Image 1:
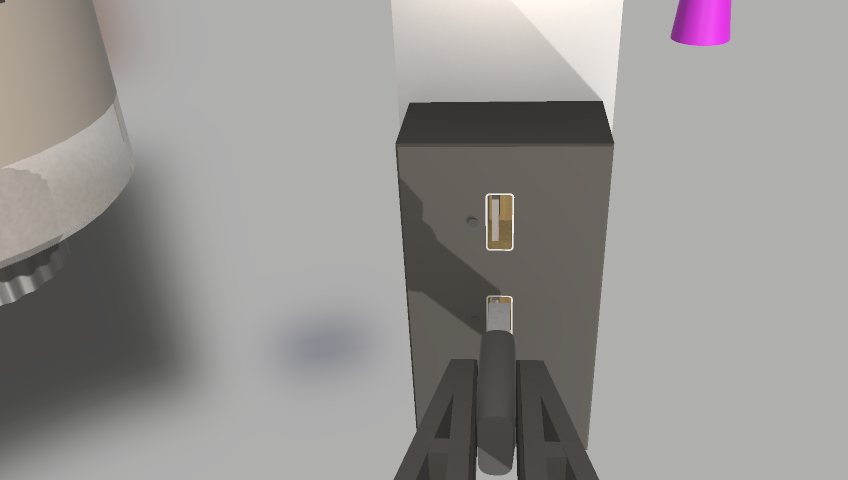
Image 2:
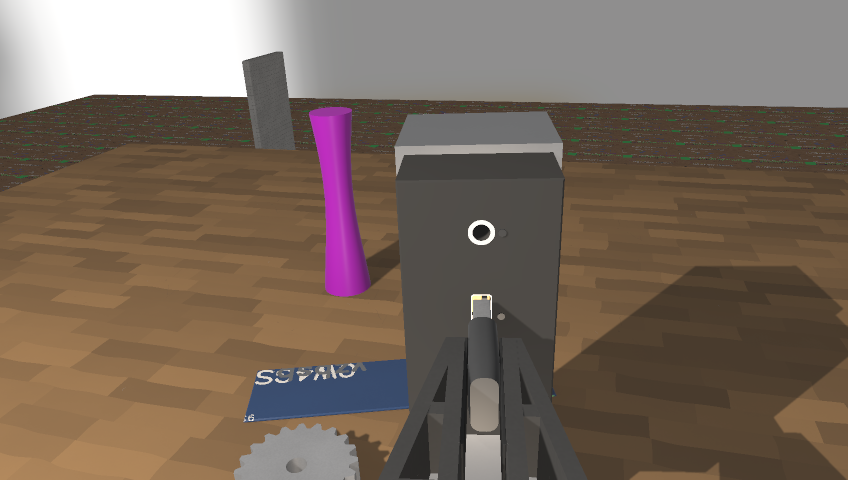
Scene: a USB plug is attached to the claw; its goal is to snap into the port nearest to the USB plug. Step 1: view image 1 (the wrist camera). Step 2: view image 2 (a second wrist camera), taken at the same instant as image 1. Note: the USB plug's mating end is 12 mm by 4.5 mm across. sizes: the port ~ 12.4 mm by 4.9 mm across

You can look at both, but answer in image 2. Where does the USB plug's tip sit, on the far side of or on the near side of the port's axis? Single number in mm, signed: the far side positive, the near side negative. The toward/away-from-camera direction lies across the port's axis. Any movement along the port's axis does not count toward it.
0.0
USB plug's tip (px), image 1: [499, 325]
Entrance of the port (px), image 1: [499, 320]
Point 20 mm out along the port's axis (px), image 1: [497, 383]
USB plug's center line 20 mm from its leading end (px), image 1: [497, 388]
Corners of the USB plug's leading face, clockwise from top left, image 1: [488, 301], [510, 302], [509, 347], [488, 346]
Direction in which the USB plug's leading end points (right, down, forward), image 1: [0.11, -0.51, 0.85]
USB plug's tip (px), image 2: [481, 318]
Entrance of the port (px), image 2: [481, 315]
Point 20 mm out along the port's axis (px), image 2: [482, 359]
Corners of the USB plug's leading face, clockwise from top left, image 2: [472, 299], [490, 299], [489, 338], [473, 337]
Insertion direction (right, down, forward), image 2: [0.07, -0.41, 0.91]
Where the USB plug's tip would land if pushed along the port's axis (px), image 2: [481, 315]
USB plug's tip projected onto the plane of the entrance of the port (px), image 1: [499, 320]
